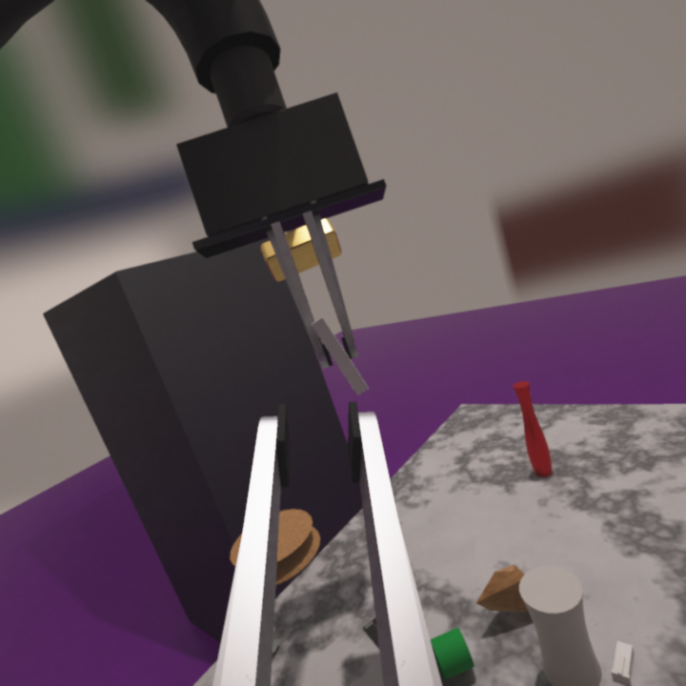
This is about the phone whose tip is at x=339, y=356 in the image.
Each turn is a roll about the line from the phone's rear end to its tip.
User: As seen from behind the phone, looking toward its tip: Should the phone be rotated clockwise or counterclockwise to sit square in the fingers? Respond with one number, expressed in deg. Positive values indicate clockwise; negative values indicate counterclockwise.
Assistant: -14
